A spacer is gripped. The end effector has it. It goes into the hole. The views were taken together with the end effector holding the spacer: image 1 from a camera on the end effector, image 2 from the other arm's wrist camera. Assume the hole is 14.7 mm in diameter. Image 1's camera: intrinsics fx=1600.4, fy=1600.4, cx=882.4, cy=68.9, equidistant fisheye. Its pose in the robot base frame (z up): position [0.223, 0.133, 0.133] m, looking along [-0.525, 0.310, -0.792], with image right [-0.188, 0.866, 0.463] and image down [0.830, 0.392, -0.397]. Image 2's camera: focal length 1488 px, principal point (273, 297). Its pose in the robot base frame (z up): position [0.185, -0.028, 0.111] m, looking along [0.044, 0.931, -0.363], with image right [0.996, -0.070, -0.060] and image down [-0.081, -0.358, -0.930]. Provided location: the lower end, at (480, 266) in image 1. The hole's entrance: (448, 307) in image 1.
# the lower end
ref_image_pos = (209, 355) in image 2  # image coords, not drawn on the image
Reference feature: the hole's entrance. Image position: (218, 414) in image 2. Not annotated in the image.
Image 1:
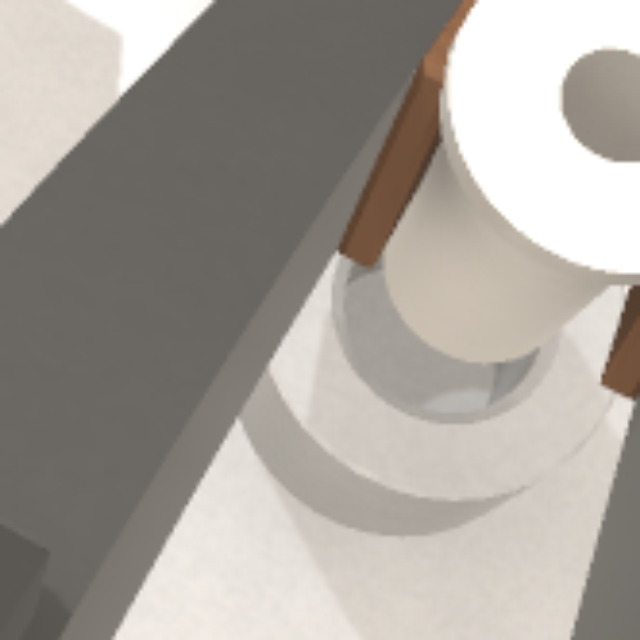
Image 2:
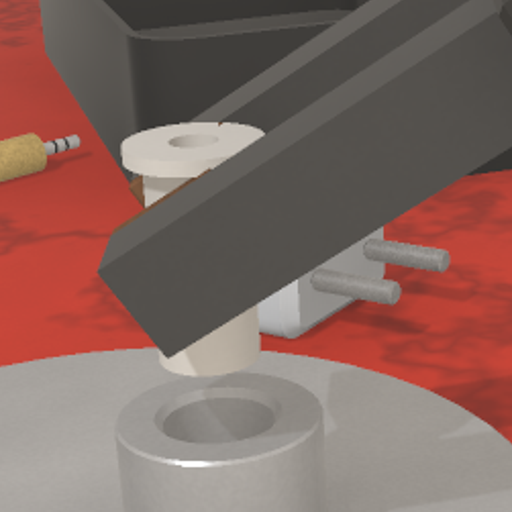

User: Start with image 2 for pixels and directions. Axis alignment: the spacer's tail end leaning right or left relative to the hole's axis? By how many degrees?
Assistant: 0 degrees
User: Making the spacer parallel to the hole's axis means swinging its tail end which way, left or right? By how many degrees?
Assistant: 0 degrees
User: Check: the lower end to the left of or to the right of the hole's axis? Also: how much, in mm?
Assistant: Left, 0.5 mm
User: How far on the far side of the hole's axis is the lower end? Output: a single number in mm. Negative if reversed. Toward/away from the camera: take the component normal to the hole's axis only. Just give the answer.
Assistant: 0.1
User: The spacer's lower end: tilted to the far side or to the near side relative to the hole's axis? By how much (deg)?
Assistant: 0 degrees
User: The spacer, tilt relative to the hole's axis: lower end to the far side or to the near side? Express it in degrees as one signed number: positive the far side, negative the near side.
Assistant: 0
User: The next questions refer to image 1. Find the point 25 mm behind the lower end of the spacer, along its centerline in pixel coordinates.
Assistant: (598, 128)
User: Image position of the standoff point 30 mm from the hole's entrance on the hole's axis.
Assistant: (576, 156)
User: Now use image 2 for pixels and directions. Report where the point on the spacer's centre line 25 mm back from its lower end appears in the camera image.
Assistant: (195, 166)
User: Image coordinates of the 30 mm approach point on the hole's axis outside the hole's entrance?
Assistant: (200, 193)
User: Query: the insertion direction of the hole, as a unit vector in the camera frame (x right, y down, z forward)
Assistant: [0.06, 0.93, 0.36]
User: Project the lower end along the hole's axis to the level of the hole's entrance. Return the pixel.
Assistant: (214, 414)
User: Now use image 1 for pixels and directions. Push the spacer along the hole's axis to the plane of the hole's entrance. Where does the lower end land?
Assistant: (451, 301)
